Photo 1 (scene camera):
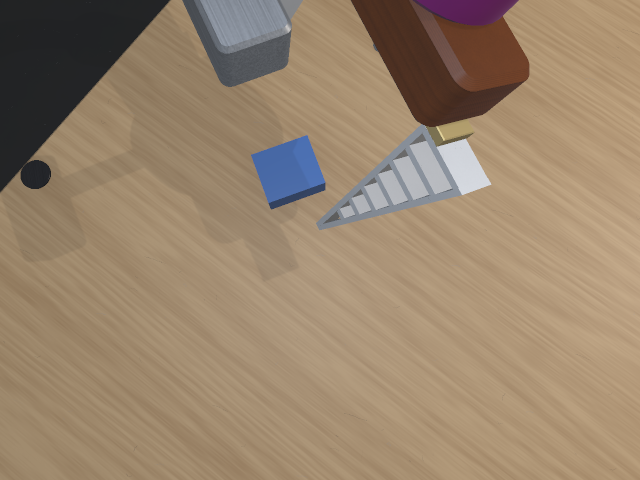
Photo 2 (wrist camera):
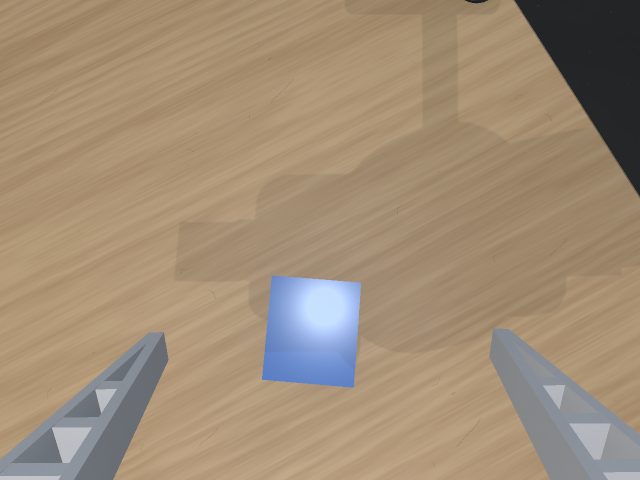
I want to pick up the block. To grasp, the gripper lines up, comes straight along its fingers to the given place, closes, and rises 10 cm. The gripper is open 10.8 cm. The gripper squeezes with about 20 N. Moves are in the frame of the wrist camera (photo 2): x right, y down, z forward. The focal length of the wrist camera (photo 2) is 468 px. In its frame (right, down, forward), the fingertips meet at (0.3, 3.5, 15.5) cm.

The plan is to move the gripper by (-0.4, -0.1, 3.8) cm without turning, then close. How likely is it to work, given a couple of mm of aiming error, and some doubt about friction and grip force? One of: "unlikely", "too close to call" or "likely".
likely

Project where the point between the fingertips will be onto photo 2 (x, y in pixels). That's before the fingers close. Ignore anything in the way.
(316, 322)

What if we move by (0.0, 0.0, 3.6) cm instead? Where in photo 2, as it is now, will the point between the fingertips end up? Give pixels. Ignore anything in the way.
(326, 324)

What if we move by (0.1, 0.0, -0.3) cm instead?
(331, 348)
